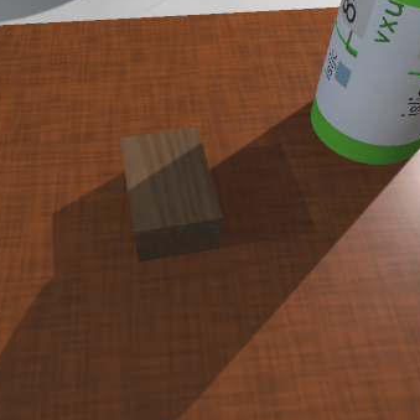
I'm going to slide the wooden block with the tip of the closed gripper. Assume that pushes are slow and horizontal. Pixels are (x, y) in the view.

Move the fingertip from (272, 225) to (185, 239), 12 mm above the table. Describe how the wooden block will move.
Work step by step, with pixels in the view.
In the view, it goes mostly left.
The center of mass is at (168, 192).
The push's line passes below the center of mass.
Pushing left, below the center of mass, turns it clockwise.
Answer: It slides, and turns clockwise by about 45° (seen from above).
